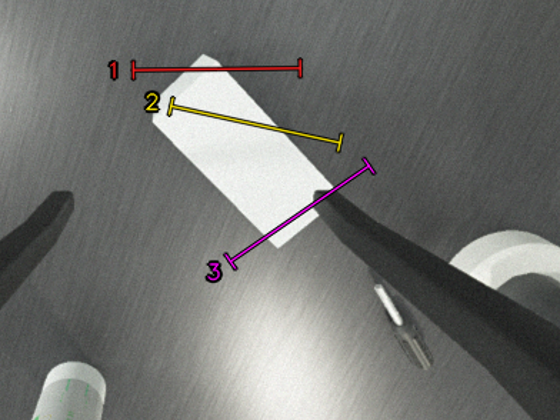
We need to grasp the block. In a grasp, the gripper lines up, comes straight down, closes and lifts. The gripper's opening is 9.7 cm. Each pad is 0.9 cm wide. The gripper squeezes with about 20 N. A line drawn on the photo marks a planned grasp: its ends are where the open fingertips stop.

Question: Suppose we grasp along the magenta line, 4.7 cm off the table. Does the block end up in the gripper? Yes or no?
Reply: No
